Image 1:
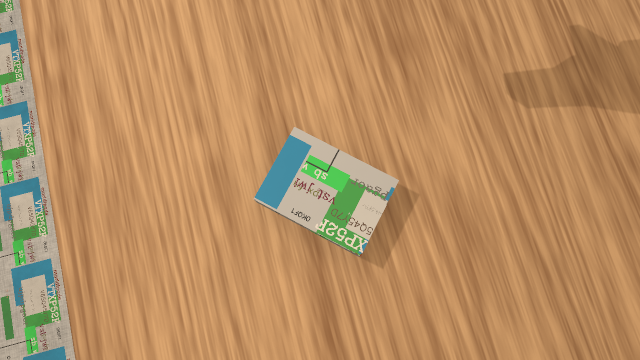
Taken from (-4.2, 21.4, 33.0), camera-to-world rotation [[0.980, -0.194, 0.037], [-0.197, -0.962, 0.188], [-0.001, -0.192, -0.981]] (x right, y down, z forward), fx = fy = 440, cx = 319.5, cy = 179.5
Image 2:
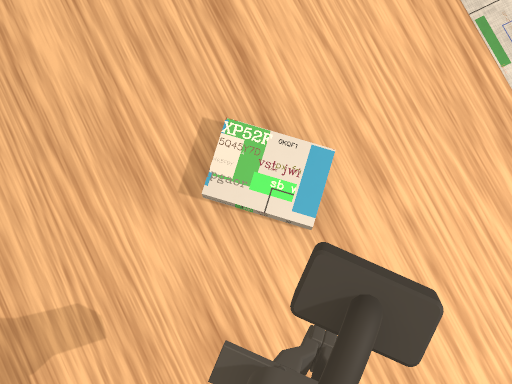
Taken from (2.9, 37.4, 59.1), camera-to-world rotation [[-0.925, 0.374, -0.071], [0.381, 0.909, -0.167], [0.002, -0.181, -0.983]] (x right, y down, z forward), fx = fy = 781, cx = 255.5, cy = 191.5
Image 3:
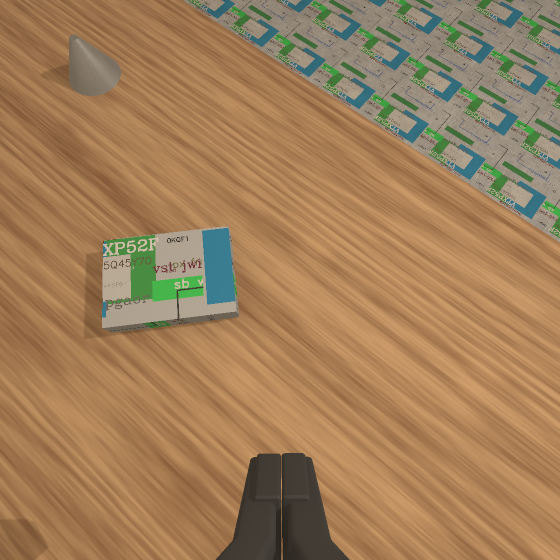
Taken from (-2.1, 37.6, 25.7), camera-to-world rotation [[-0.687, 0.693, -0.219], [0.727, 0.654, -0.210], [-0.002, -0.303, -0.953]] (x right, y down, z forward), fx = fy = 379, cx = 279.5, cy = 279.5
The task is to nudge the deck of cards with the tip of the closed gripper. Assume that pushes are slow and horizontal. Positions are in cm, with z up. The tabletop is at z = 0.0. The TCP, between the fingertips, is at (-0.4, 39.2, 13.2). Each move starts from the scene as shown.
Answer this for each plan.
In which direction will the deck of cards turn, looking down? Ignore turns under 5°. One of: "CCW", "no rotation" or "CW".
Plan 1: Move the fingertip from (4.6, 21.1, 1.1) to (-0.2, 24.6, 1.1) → no rotation
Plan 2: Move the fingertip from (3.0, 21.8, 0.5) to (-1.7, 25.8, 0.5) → no rotation
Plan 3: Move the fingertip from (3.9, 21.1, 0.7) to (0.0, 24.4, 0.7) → no rotation
